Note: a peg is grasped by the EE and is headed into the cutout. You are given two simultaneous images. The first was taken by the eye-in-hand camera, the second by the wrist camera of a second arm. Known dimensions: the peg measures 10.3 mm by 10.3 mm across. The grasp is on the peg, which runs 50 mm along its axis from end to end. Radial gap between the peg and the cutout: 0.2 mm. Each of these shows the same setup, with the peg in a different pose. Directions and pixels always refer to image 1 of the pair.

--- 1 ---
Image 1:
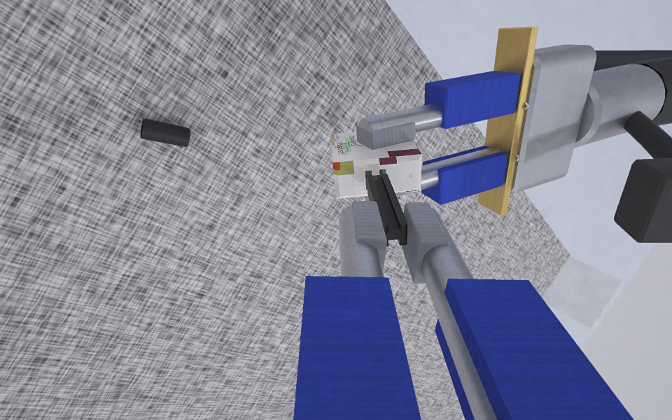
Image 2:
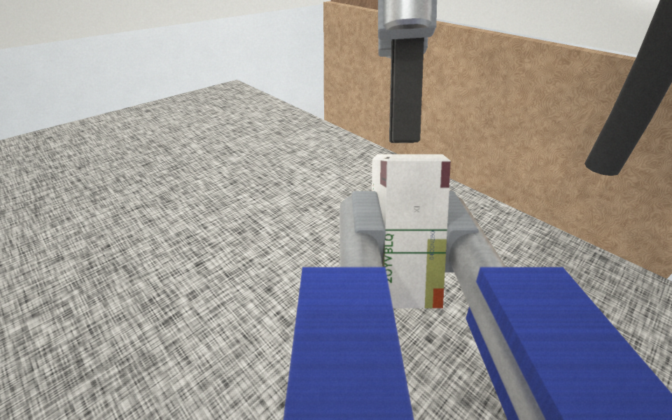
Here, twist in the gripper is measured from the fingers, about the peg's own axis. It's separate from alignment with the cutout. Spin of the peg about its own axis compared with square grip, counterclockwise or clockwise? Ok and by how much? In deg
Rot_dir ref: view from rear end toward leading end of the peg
counterclockwise, 7.4 degrees
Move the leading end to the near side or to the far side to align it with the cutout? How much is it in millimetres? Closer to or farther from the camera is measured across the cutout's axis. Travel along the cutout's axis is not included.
0.0 mm
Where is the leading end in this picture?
(377, 183)
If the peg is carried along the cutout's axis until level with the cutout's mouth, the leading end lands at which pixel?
(375, 179)
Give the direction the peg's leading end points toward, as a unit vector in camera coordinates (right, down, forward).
[-0.03, -0.48, 0.88]
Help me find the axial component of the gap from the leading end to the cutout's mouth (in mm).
4.5 mm

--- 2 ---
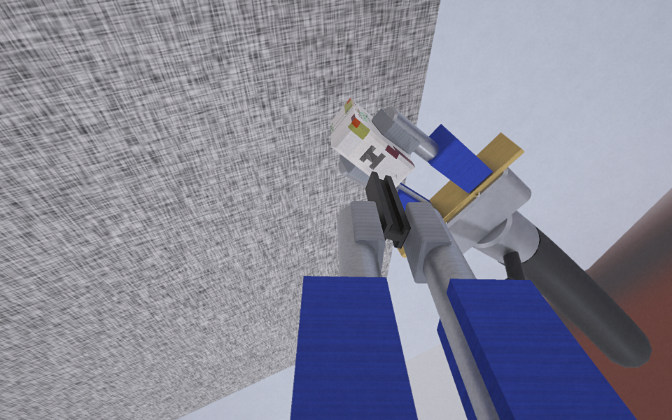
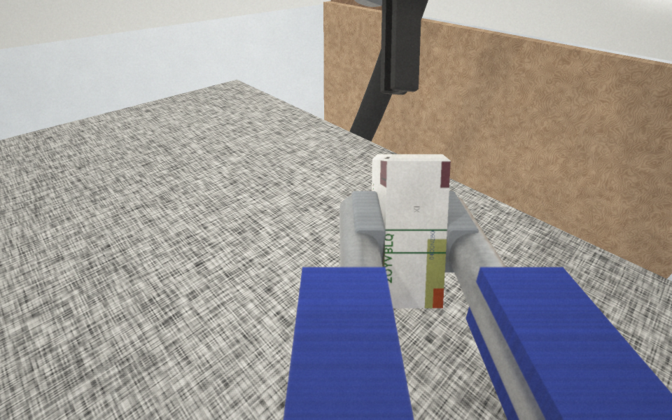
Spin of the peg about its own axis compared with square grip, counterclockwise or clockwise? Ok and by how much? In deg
clockwise, 14.3 degrees
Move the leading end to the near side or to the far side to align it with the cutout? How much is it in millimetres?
near side, 4.2 mm
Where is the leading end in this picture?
(377, 182)
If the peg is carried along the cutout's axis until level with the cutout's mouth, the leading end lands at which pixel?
(372, 164)
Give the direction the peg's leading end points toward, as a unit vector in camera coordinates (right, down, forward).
[-0.02, -0.49, 0.87]
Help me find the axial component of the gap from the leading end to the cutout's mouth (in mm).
23.1 mm

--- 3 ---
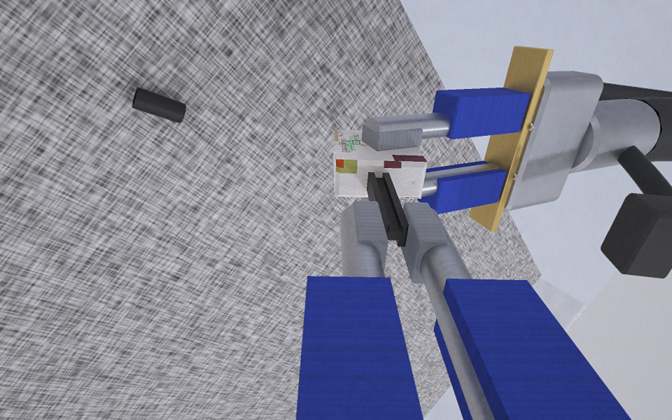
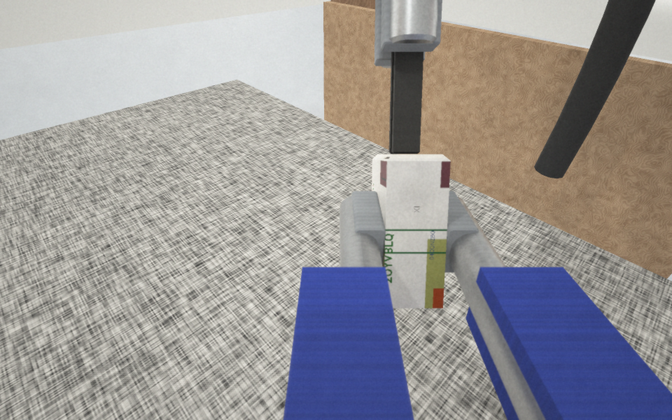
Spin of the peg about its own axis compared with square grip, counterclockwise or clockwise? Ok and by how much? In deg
0.0 degrees
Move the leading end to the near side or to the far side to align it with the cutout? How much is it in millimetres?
0.0 mm
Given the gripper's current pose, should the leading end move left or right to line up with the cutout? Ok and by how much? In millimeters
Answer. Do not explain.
0.0 mm
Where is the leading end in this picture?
(377, 182)
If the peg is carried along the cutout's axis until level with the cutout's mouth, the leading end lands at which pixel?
(377, 181)
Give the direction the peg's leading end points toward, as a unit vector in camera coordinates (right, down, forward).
[-0.02, -0.49, 0.87]
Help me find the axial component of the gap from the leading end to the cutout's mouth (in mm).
0.1 mm
